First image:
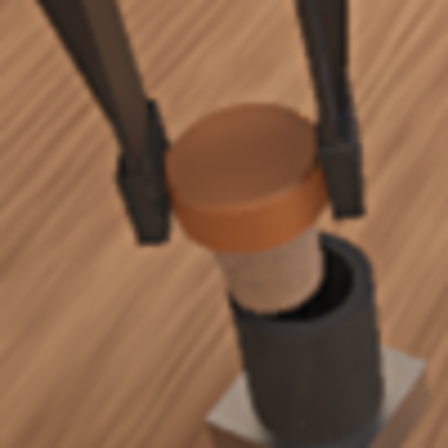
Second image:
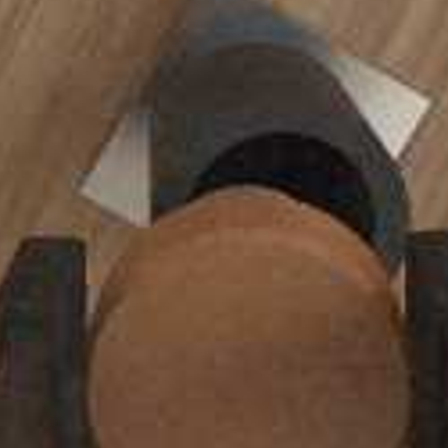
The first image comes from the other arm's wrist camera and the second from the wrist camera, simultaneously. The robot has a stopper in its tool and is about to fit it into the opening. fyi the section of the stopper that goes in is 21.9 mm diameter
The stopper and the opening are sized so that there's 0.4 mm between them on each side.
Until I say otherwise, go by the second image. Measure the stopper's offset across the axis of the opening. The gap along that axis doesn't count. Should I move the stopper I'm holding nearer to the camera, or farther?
I should move it nearer.
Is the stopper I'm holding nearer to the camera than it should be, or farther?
It's farther than it should be.
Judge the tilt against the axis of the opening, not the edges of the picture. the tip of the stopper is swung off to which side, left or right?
right
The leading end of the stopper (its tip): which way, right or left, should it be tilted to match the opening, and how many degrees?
Left, 4°
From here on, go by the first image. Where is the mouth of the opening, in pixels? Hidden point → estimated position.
(300, 282)
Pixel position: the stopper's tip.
(274, 276)
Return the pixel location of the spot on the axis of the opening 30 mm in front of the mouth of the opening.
(283, 174)
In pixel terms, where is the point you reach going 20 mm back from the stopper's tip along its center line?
(255, 204)
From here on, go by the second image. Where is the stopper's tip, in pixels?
(245, 266)
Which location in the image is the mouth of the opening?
(280, 224)
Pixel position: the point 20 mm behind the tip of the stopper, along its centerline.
(246, 335)
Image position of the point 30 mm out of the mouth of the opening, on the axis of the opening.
(312, 322)
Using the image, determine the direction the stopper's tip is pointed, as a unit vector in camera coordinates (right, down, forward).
[0.02, -0.15, 0.99]
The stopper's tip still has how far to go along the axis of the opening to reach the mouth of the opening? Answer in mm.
6 mm
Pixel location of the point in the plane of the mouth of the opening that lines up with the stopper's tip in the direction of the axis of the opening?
(241, 250)
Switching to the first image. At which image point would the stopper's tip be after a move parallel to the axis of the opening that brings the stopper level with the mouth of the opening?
(277, 294)
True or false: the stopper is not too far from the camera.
True
